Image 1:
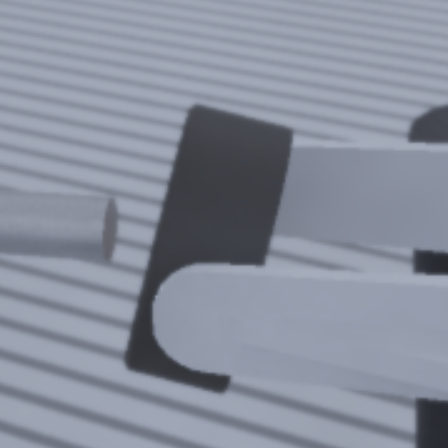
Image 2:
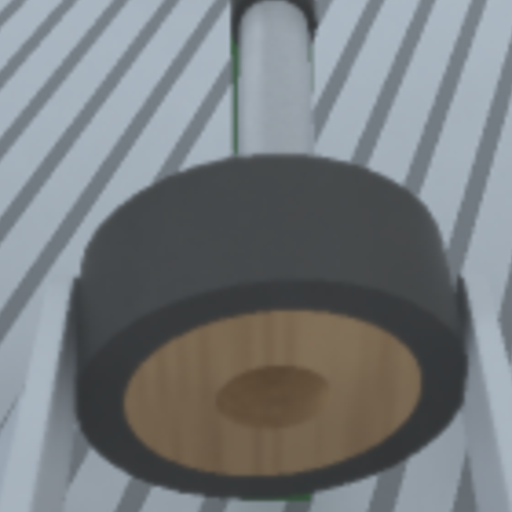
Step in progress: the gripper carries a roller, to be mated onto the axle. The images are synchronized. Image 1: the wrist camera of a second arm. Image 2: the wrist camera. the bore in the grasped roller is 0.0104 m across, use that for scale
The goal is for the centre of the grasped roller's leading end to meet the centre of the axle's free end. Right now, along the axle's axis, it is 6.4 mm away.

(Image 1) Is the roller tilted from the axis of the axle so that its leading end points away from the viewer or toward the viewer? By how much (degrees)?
Toward, 10°
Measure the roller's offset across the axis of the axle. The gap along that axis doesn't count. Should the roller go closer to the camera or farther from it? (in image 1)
Farther
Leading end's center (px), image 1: [156, 235]
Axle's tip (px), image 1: [110, 229]
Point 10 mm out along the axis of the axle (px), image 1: [186, 234]
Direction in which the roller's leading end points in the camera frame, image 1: [-0.97, -0.25, 0.01]
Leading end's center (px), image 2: [262, 266]
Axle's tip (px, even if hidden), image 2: [277, 223]
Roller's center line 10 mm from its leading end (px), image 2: [270, 362]
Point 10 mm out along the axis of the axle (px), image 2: [278, 296]
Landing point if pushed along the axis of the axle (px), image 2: [262, 221]
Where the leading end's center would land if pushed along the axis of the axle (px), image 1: [107, 232]
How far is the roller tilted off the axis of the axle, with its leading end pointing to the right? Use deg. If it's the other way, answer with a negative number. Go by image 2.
-4
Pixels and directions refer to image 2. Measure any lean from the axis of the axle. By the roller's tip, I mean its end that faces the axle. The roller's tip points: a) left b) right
a
